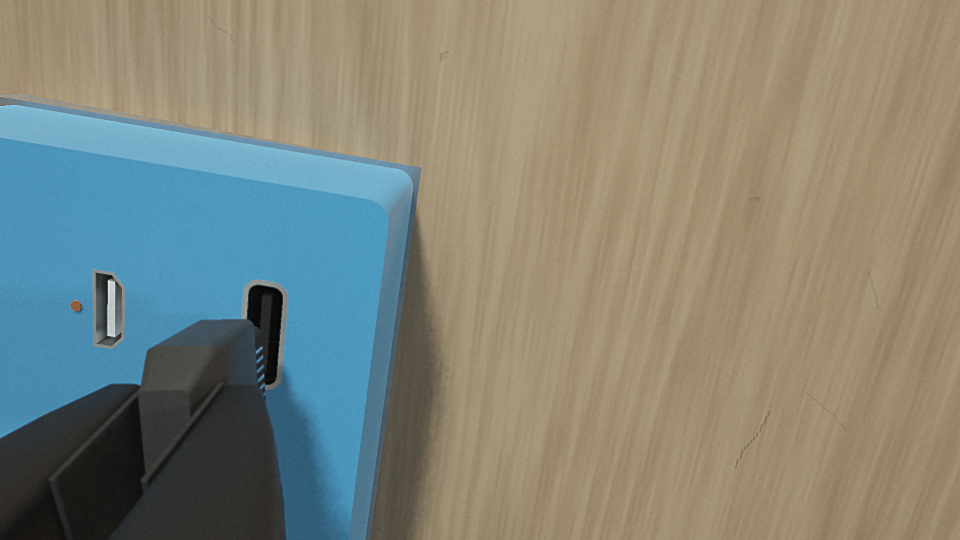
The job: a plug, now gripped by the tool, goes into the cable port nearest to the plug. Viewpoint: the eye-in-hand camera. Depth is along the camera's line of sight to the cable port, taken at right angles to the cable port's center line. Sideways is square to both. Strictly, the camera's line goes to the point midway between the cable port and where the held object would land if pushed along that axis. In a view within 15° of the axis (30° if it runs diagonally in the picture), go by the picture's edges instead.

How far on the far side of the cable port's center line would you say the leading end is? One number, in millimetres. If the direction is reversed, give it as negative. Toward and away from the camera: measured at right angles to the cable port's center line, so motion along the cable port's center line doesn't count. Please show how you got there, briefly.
Leading end at x=248, y=378, cable port at x=262, y=335
Gap along the axis ≈ 9.1 mm
Pushed straight in, it lands at x=265, y=357
Its miss has a component of 16.0 px away from the camera
Scale that way ≈ 4.76 px/mm
Offset = 16.0 / 4.76 = 3.4 mm
Final answer: +3.4
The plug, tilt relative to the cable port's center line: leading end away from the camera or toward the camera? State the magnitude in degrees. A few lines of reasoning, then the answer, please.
If it were straight, the plug would be seen about 33° from end-on
It's seen about 25° from end-on
Its tail end leans 33 - 25 = 8° toward the camera, so its leading end points away from the camera
Final answer: 8 deg away
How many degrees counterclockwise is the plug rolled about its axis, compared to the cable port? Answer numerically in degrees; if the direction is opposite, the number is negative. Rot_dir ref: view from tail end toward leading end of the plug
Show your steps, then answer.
Across its leading end, its midline runs from x=244, y=325 to x=252, y=431
Matched to the cable port, that would run from x=254, y=325 to x=242, y=430
So it's rolled about 10° counterclockwise
Final answer: +10
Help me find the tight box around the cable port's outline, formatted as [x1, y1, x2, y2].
[242, 282, 284, 386]
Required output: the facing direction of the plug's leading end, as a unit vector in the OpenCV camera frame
[-0.01, -0.15, 0.99]
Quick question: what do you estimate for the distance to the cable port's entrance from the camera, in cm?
13.4 cm
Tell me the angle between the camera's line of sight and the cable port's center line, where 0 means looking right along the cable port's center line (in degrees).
29
